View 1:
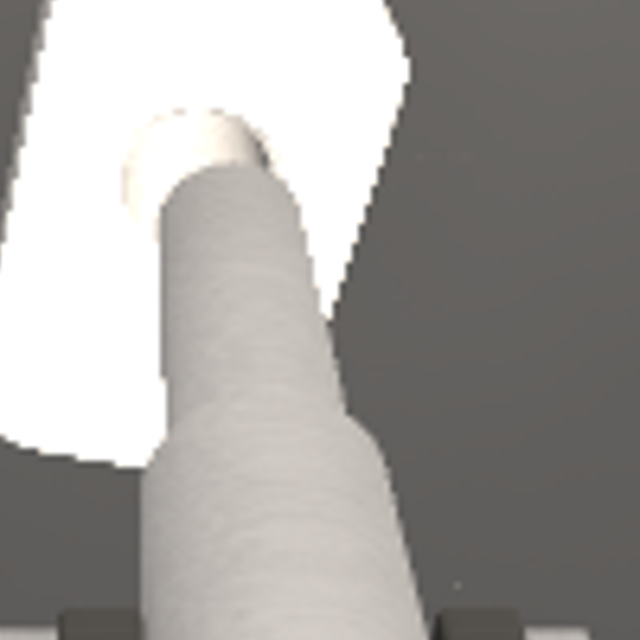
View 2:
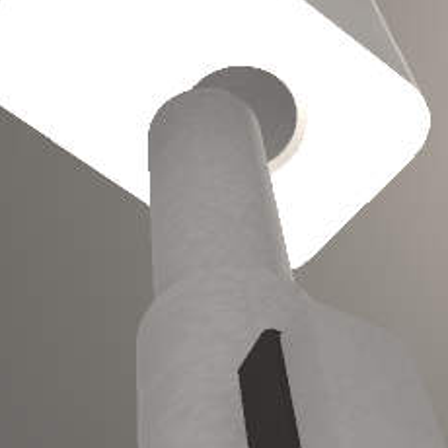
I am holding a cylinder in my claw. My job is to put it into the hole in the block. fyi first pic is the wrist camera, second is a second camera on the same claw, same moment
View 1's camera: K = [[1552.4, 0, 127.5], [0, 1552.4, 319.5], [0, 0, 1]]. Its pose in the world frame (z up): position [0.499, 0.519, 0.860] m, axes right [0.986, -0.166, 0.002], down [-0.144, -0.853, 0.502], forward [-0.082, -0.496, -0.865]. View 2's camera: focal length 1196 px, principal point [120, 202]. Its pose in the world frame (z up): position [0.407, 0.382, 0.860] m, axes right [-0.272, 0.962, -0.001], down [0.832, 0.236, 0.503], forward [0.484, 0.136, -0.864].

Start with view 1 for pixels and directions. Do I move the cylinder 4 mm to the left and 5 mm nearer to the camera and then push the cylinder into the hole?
Yes. It's already straight, so go ahead.
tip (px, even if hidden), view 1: [229, 222]
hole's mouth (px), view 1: [197, 189]
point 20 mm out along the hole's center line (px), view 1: [203, 258]
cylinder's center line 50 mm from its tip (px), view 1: [254, 424]
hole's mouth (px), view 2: [239, 123]
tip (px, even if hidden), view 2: [203, 134]
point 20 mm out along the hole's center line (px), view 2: [249, 177]
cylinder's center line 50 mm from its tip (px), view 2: [223, 290]
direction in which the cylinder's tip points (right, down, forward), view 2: [0.00, -0.50, 0.87]
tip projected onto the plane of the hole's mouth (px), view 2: [203, 133]
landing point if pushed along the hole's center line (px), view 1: [229, 221]
